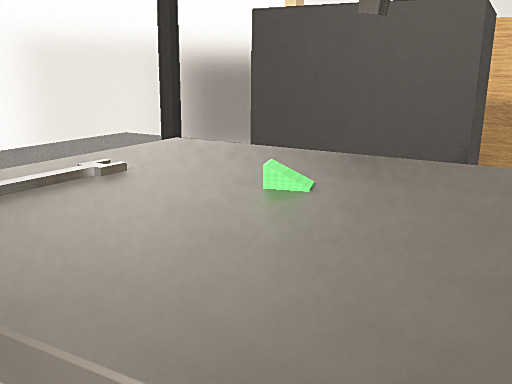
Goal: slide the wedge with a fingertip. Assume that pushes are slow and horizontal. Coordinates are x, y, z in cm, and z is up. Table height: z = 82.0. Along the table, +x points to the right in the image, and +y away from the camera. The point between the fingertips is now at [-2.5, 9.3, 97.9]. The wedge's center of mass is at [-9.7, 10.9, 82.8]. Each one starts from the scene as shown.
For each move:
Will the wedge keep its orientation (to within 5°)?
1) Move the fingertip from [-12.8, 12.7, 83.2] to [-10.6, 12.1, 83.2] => No
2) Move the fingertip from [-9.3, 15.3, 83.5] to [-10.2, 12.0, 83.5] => No
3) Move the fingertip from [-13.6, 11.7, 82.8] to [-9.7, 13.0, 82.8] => No
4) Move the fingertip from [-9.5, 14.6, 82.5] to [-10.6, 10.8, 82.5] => No
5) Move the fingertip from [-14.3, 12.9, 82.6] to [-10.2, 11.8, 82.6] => No
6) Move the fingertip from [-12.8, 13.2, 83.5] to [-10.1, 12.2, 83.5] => No
